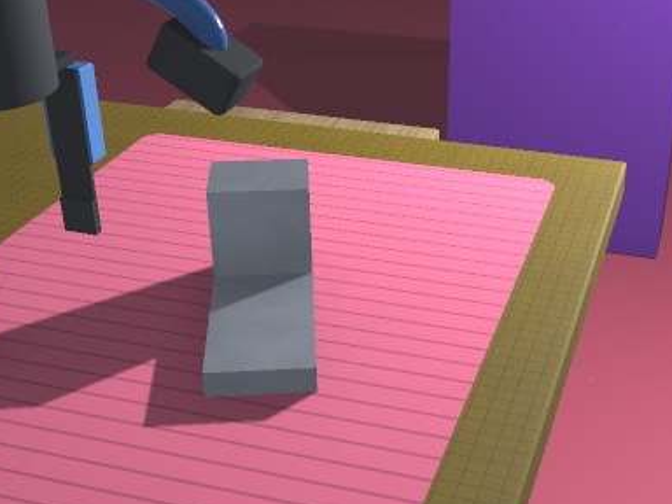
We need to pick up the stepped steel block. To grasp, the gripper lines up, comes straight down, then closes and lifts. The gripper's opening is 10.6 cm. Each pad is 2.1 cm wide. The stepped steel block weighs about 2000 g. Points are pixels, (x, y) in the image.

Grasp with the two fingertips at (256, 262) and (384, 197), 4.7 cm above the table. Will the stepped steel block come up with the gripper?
No
